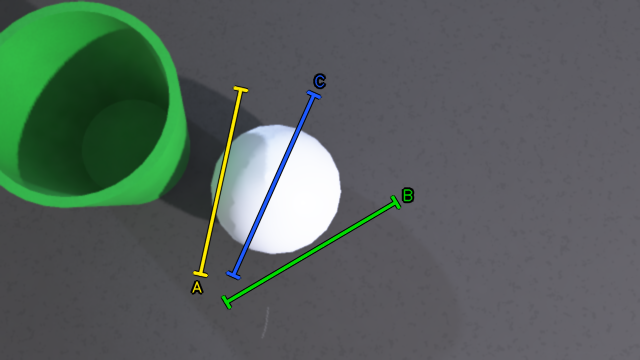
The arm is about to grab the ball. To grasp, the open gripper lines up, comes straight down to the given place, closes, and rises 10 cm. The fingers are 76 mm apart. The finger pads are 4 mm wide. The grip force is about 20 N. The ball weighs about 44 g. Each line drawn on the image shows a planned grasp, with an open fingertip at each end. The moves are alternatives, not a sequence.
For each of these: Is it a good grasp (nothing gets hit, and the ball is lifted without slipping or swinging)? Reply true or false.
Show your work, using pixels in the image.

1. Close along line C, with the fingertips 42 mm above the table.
Open fingertips: (233, 275) and (313, 94)
Way in: clear.
The fingers overlap it by 9 mm from their tips.
They meet a corner or a slope.
That's too steep for friction to hold.
Answer: false

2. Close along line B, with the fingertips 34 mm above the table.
Open fingertips: (226, 302) and (395, 202)
Way in: clear.
Between the pads: nothing. They close 3 mm to the side of it.
Answer: false
